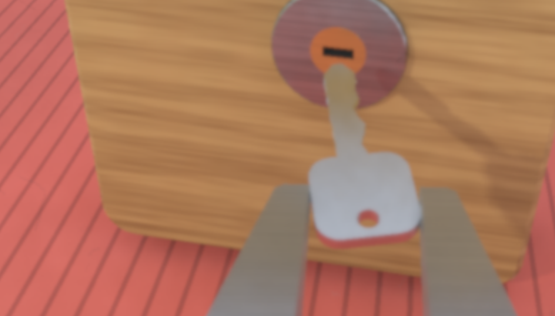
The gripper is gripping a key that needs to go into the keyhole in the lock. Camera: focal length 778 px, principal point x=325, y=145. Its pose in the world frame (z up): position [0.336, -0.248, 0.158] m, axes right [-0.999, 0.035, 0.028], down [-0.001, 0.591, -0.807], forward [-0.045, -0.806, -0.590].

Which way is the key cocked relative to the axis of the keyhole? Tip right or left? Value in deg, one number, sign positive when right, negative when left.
-20
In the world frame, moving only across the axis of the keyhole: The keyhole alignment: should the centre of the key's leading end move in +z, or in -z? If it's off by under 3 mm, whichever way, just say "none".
none
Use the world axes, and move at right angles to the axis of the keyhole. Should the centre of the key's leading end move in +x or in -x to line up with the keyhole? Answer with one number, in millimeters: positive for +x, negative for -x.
1.4
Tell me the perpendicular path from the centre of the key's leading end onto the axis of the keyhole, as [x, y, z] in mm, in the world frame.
[1.4, -0.3, -2.0]
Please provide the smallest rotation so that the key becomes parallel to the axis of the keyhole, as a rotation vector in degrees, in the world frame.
[11, -2, -18]
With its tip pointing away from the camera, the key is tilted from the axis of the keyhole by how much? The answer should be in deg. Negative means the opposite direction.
-7
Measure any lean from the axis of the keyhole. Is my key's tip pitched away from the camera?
No.
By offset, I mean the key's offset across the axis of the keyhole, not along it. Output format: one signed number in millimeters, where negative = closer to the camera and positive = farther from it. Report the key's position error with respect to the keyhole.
-2.3
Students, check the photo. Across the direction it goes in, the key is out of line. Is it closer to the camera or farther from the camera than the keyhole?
Closer
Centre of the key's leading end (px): x=337, y=67
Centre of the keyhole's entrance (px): x=338, y=52
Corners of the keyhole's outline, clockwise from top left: x=322, y=46, x=354, y=49, x=353, y=59, x=322, y=55
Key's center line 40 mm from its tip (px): x=367, y=220
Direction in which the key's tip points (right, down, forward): [-0.12, -0.73, 0.67]
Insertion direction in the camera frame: [0.18, -0.58, 0.80]
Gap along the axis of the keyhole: 9.6 mm
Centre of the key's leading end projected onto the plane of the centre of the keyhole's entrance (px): x=344, y=45
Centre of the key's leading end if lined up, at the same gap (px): x=330, y=74
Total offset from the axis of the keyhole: 2.5 mm
